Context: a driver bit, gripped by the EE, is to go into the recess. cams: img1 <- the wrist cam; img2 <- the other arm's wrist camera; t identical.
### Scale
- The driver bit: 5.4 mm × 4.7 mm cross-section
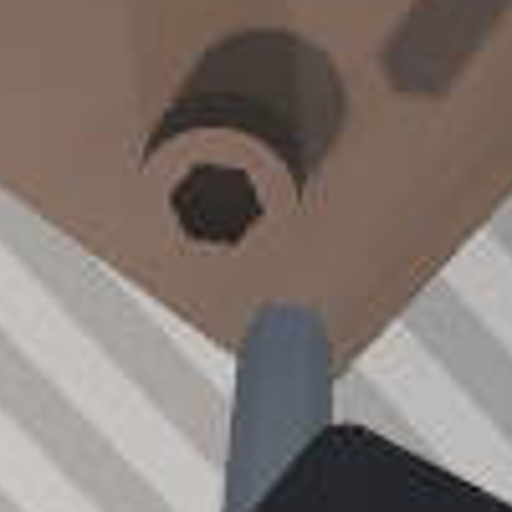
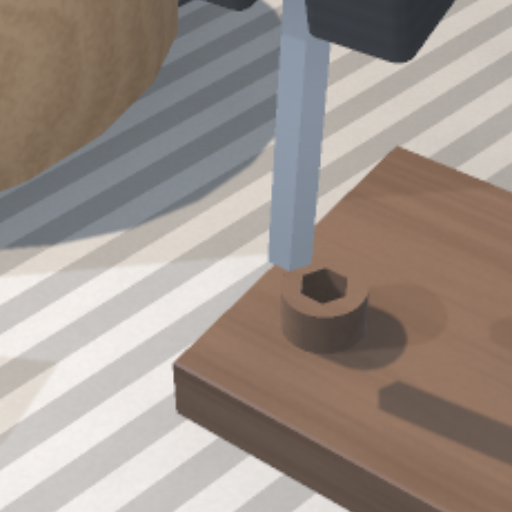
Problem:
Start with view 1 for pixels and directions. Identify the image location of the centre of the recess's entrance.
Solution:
(216, 204)
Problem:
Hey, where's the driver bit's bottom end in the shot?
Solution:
(286, 339)
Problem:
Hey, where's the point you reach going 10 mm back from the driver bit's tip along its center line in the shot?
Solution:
(281, 417)
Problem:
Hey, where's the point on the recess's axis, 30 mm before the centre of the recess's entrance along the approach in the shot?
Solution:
(161, 455)
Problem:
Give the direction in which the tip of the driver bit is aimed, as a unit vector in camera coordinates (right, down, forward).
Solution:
[0.09, -0.30, 0.95]
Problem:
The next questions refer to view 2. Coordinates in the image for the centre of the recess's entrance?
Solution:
(324, 285)
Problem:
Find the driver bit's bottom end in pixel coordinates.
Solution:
(289, 255)
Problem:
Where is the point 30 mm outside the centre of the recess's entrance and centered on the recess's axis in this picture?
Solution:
(327, 71)
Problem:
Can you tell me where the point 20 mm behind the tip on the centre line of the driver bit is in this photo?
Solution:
(300, 111)
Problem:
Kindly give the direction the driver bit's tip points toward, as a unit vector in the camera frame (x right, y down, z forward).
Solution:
[-0.02, 0.76, 0.65]
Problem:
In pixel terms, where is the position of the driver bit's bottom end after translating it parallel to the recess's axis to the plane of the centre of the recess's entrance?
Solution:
(290, 317)
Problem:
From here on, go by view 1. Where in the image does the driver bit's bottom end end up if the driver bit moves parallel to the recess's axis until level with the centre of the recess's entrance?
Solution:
(295, 268)
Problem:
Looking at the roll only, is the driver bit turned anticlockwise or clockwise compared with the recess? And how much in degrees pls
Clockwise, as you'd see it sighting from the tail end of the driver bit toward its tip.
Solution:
anticlockwise, 4°
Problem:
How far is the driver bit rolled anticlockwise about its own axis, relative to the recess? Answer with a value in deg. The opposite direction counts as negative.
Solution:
4
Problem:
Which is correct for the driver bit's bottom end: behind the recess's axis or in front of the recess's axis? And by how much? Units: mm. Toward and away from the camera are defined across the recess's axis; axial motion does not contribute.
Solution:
behind, 3.4 mm
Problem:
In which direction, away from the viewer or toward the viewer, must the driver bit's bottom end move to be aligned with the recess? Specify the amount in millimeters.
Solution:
toward, 3.4 mm
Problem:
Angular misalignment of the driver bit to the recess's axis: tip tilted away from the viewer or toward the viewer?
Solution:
away
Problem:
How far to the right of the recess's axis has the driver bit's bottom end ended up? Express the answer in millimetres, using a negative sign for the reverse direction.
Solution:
5.5
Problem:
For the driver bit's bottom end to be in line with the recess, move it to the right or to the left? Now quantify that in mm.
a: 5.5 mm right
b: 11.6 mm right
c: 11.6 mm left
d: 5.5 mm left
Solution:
d
